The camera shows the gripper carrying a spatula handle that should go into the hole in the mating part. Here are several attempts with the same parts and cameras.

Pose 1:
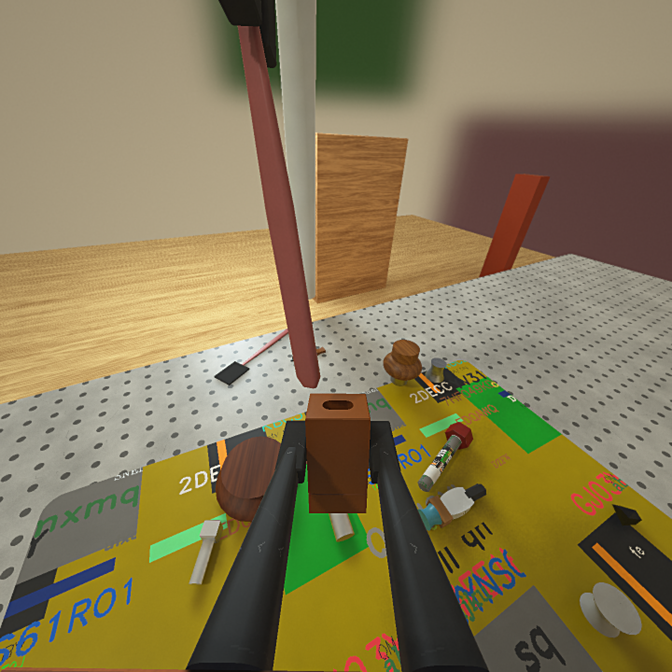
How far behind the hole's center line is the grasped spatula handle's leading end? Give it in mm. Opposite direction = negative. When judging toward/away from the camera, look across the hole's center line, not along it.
-6.1

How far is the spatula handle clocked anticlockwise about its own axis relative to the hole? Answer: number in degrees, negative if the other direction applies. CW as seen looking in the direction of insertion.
-28

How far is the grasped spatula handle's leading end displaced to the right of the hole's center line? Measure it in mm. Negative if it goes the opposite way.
-10.5
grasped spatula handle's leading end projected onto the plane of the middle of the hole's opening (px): x=310, y=414
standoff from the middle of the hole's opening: 12.0 mm

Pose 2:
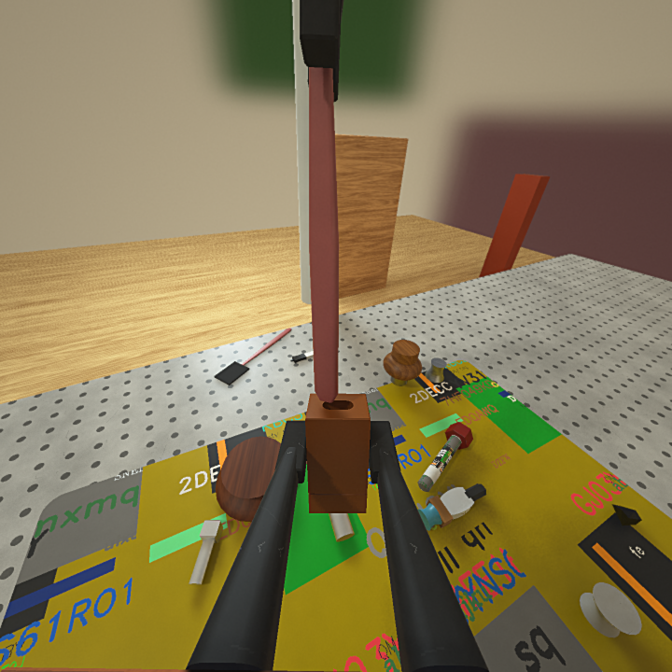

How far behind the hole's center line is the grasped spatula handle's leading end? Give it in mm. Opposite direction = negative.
0.1

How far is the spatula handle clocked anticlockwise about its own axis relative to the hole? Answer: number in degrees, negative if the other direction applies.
-19

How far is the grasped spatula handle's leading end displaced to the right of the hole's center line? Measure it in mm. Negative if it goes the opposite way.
-4.6

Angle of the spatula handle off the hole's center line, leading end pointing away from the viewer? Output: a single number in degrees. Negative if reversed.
6
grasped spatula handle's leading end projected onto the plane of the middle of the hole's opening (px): x=326, y=404
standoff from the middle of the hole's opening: 2.2 mm

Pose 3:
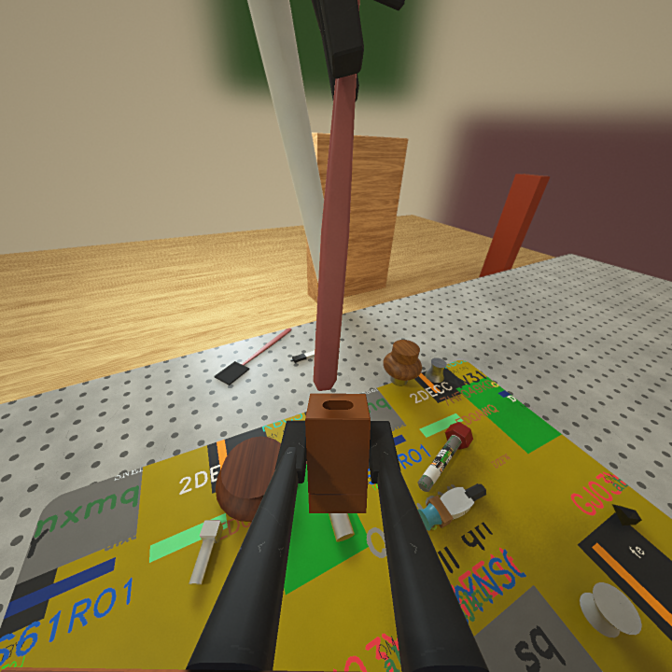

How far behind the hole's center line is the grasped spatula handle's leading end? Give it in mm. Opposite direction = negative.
2.4

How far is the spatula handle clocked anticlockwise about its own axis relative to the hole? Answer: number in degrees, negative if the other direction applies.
21

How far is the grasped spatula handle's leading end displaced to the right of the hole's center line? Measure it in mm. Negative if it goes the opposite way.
-5.4

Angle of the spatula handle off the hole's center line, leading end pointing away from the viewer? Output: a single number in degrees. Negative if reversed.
1
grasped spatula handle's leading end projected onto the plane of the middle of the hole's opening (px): x=324, y=401
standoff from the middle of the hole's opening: 5.9 mm

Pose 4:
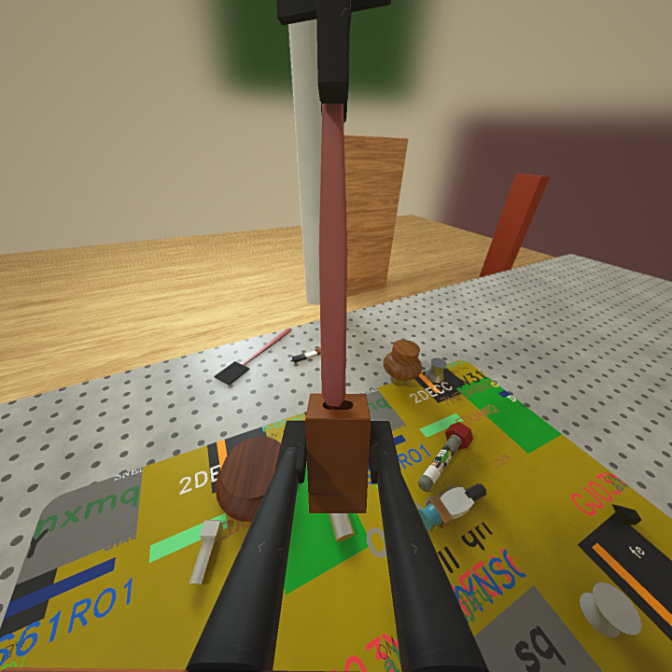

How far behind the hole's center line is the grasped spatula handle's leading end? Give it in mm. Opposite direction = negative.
0.0

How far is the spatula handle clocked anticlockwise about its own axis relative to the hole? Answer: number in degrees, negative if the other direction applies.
-13

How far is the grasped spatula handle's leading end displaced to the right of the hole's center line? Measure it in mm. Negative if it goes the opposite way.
-1.7

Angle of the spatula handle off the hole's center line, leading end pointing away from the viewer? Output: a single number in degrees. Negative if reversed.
0
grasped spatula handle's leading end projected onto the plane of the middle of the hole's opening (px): x=333, y=404
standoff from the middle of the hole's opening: 0.2 mm

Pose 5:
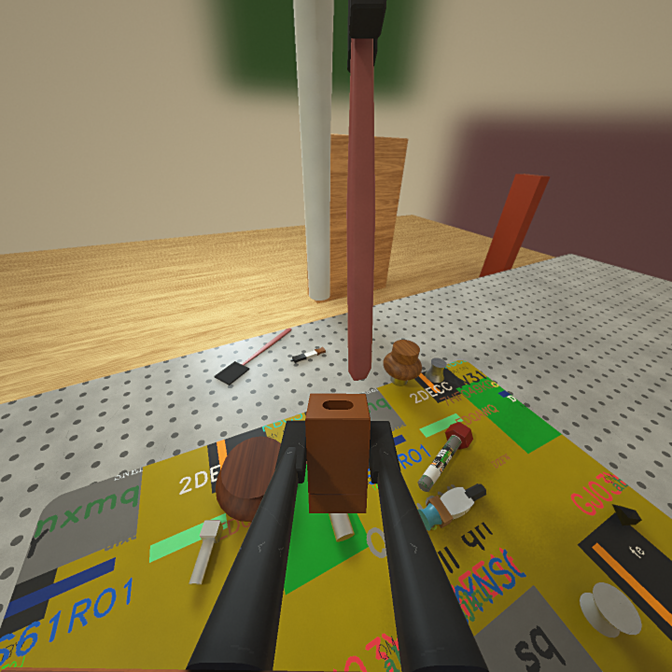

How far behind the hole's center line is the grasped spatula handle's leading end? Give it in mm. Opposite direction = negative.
1.4

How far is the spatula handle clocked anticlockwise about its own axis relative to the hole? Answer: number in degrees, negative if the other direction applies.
24

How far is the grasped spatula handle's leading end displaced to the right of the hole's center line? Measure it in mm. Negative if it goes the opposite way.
8.5

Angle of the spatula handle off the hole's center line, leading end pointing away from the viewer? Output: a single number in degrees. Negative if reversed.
3
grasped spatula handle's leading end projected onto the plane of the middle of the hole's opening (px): x=359, y=403
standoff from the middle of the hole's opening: 11.3 mm

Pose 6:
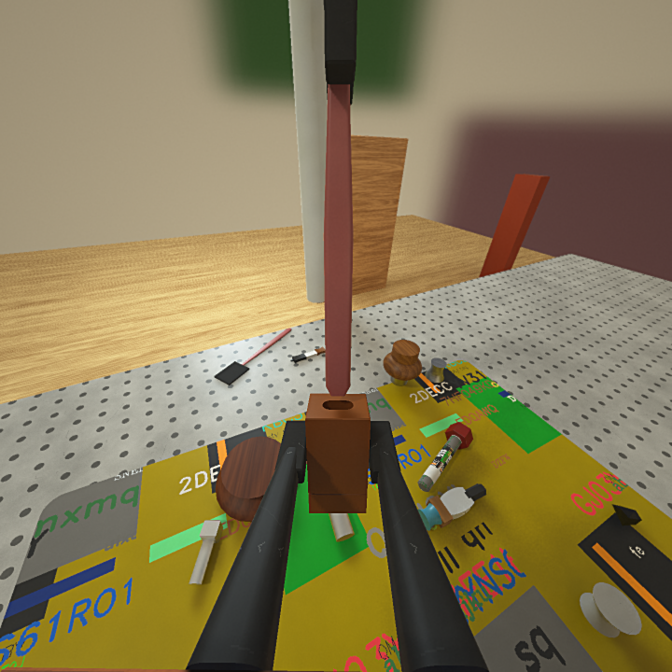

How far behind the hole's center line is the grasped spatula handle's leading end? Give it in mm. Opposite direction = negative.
0.0

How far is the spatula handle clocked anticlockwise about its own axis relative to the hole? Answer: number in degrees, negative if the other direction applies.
0

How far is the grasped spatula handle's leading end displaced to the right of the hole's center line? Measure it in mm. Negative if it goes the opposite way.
0.0

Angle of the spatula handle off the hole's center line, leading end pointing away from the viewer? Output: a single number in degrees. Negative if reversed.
0
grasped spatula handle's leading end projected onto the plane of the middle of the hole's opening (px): x=337, y=404
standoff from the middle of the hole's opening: 4.6 mm

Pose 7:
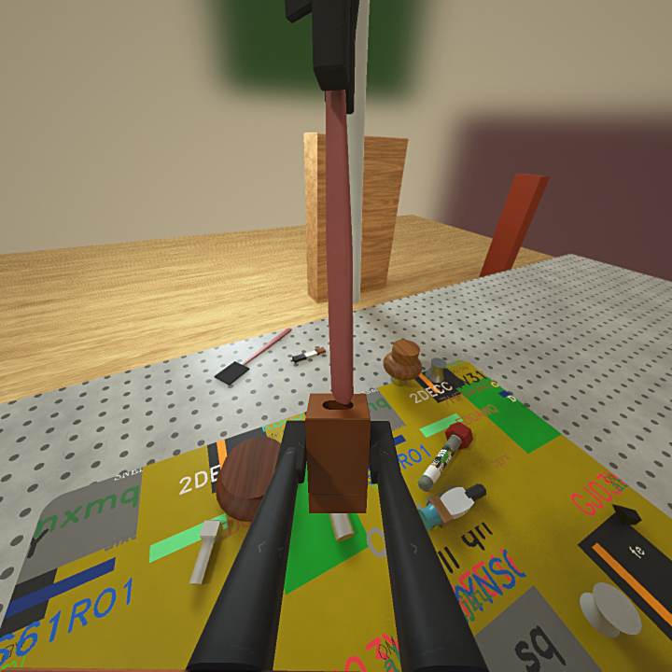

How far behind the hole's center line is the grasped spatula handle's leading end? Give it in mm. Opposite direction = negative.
0.0

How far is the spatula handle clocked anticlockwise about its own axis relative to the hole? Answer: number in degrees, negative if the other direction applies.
-34

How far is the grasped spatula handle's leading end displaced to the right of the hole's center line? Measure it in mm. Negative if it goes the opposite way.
1.8

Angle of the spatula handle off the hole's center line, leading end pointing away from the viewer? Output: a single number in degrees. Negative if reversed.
2
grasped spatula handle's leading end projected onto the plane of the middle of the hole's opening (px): x=342, y=405
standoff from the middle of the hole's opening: 1.5 mm

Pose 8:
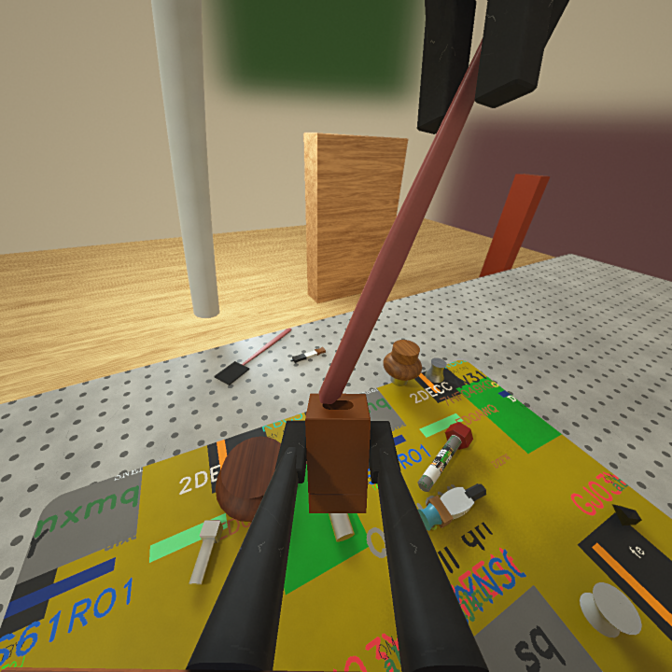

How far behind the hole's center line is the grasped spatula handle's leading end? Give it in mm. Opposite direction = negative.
0.6

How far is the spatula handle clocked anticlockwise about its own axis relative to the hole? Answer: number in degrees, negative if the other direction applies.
24

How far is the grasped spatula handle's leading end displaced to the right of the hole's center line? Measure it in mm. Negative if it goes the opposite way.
-4.6

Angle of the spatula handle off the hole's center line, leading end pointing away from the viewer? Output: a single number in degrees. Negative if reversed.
7
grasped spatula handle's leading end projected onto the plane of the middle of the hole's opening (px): x=326, y=404
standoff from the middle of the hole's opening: 1.1 mm
